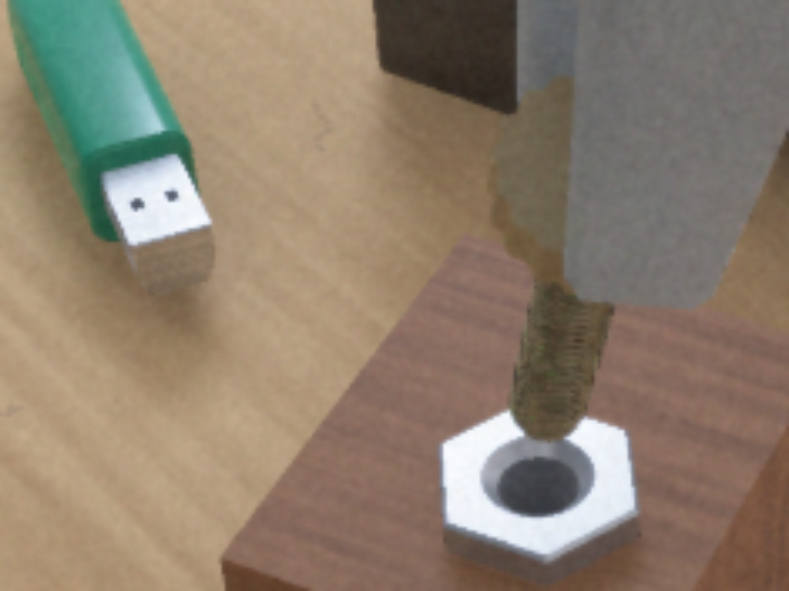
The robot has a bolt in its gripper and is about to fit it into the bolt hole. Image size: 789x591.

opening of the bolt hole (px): (537, 475)
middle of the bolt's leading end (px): (546, 408)
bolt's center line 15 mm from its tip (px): (568, 318)
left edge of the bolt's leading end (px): (508, 408)
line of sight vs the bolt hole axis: 43°
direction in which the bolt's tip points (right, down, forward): [-0.15, 0.39, 0.91]
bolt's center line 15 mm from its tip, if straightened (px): (540, 259)
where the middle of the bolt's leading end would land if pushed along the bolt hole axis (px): (549, 484)
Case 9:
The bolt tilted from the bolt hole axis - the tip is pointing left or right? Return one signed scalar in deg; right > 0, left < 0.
-7
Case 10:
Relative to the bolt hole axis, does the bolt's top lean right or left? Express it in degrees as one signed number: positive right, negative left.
7
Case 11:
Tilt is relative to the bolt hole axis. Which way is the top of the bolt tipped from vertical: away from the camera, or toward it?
toward
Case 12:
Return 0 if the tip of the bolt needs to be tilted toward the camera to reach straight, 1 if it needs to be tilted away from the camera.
0
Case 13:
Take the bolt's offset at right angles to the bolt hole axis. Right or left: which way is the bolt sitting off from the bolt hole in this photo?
right
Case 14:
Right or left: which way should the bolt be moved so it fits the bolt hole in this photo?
left
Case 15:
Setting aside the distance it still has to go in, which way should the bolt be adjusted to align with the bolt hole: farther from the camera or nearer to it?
Farther
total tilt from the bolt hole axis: 21°
